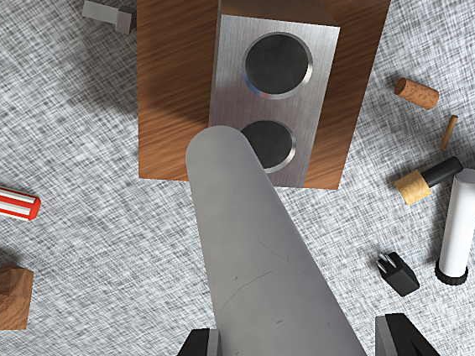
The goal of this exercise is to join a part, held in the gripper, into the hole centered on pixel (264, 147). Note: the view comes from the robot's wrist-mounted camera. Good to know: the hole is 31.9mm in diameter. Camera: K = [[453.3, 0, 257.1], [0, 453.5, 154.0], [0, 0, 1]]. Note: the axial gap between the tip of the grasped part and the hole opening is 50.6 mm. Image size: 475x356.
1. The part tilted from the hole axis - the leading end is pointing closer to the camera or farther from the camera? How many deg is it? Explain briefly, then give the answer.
If it were straight, the part would be seen about 33° from end-on
It's seen about 24° from end-on
Its tail end leans 33 - 24 = 9° closer to the camera, so its leading end points farther from the camera
Answer: 9° farther

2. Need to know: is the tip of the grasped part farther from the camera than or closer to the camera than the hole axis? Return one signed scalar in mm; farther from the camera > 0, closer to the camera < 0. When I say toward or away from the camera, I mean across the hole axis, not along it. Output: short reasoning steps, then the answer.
Leading end at [218, 156], hole at [264, 147]
Gap along the axis ≈ 50.6 mm
Pushed straight in, it lands at [217, 102]
Its miss has a component of 49.0 px closer to the camera
Scale that way ≈ 1.63 px/mm
Offset = 49.0 / 1.63 = 30.1 mm
Answer: -30.1

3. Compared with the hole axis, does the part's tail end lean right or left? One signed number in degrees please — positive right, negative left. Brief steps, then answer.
Leading end at [218, 156]
50 mm back along its center line: [240, 216]
If it were straight, that would be at [219, 239]
The difference has a component of 23.2 px right
At about 3.06 px/mm, that's 23.2 / 3.06 = 7.6 mm
Its tail end leans asin(7.6 / 50) = 9° that way, so its leading end points left
Answer: 9

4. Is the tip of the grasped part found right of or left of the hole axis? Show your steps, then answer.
Leading end at [218, 156], hole at [264, 147]
Gap along the axis ≈ 50.6 mm
Pushed straight in, it lands at [217, 102]
Its miss has a component of 41.4 px left
Scale that way ≈ 1.87 px/mm
Offset = 41.4 / 1.87 = 22.1 mm
Answer: Left
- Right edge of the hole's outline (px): [292, 144]
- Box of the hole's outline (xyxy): [235, 122, 292, 170]
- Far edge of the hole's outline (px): [265, 170]
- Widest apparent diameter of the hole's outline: 57 px
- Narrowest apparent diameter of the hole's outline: 48 px
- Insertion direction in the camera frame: [-0.08, -0.54, 0.84]
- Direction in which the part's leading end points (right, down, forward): [-0.22, -0.38, 0.90]
